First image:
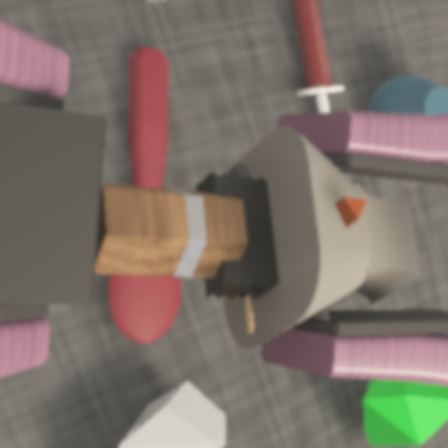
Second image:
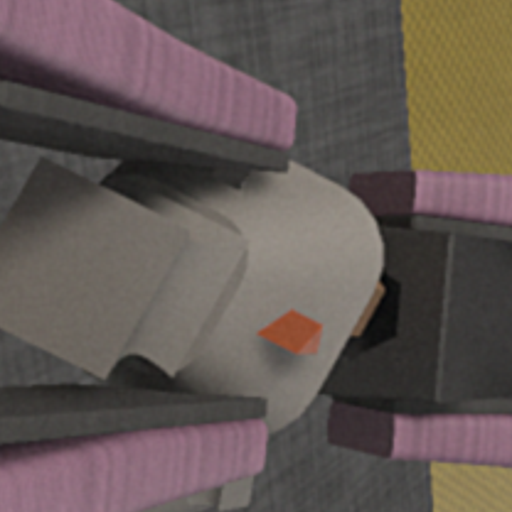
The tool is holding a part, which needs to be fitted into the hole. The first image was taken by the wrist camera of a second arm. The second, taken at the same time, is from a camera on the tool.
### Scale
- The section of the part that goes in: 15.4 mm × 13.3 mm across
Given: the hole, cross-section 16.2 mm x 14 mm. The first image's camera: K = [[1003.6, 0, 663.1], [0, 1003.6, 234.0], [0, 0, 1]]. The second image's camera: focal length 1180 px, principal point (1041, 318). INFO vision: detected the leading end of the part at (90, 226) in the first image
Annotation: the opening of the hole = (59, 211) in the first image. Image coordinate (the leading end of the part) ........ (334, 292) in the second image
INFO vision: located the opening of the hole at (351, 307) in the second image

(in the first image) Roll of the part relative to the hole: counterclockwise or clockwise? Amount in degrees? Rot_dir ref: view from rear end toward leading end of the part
Clockwise, 23°
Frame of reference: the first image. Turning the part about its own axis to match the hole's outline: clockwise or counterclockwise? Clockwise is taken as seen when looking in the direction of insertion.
Counterclockwise
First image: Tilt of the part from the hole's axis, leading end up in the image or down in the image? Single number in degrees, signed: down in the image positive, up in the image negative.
-1
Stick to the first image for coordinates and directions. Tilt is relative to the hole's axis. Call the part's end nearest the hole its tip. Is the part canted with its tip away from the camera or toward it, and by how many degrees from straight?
Tip away from the camera, 4°
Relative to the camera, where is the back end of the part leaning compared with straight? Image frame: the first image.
Toward the camera
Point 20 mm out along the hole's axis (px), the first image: (189, 219)
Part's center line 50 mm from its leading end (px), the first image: (373, 245)
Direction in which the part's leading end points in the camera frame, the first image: [-0.67, -0.07, -0.74]
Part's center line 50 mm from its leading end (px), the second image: (96, 269)
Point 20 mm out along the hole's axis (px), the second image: (269, 303)
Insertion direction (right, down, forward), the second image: [-0.02, 0.02, 1.00]
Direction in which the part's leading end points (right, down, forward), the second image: [-0.08, 0.03, 1.00]
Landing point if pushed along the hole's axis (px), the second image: (351, 293)
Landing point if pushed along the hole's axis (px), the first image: (57, 225)
